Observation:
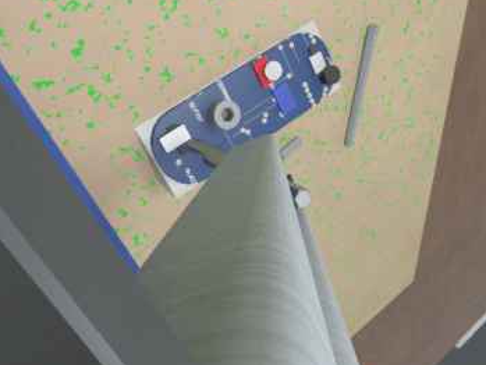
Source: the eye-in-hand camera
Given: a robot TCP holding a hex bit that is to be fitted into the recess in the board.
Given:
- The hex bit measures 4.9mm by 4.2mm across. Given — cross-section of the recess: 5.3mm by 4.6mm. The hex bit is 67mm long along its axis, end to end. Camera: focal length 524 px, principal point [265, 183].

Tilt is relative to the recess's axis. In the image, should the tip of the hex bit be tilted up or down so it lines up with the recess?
down
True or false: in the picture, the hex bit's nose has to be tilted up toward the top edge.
False
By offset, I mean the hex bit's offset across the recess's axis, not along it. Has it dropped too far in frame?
Yes
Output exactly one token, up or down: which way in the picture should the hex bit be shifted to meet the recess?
up
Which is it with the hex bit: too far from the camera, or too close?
Too close to the camera, 12 mm.
